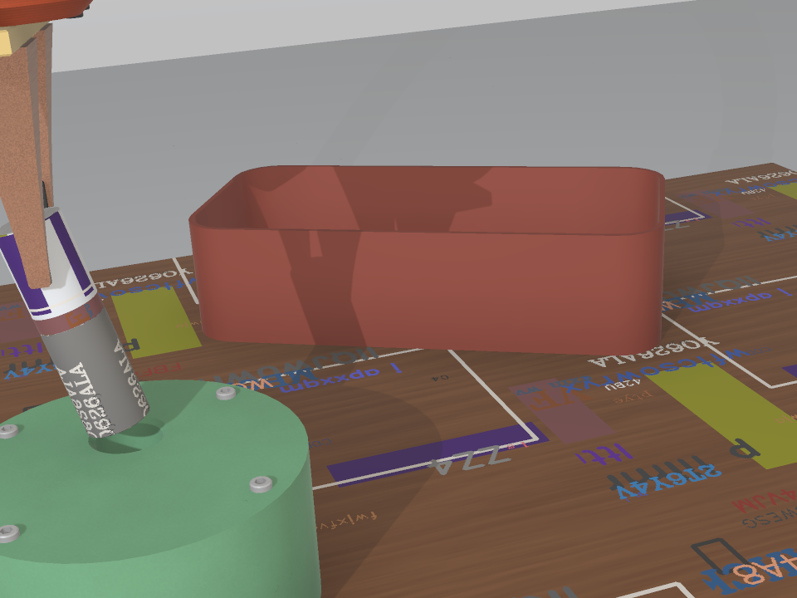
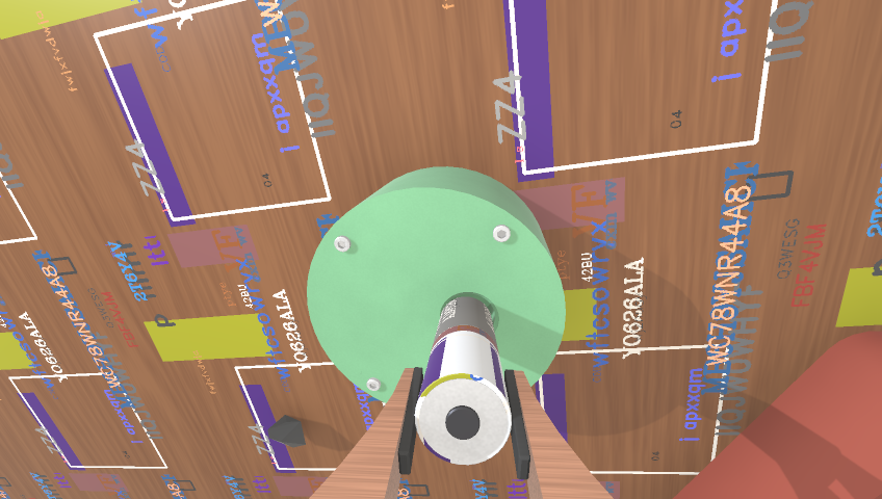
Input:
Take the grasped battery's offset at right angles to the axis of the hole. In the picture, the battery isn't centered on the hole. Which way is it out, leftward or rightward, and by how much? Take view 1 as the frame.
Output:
Leftward, 2.1 mm
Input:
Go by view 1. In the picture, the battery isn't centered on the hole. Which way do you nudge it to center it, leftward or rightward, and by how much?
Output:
Rightward, 2.1 mm
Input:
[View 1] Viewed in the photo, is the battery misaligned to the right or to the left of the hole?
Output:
Left
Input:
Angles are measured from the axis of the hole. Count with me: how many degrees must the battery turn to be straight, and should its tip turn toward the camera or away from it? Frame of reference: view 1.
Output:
4.5 degrees, away from the camera.
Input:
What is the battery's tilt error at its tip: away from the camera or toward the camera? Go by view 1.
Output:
The tip is off by 4.5° toward the camera.
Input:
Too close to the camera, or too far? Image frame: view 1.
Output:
Too close.
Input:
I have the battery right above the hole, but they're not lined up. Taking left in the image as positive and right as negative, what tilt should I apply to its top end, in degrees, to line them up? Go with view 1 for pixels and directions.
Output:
-14.6°
